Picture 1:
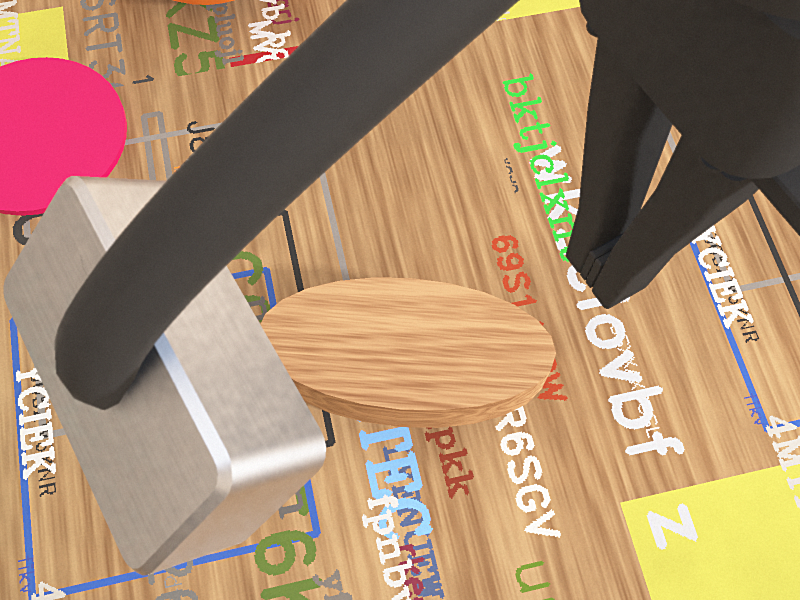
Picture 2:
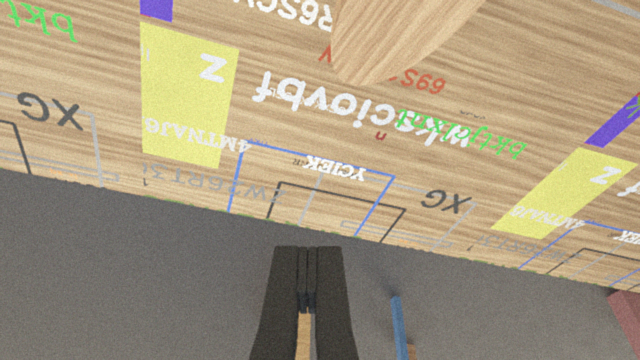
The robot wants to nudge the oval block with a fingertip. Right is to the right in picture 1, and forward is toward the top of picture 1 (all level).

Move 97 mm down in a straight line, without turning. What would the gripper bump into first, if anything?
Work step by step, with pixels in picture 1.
Path of the gripper's tip: (606, 269) to (548, 383)
Height above the table: 151 mm to 55 mm
Nothing is in the way.
Answer: Nothing
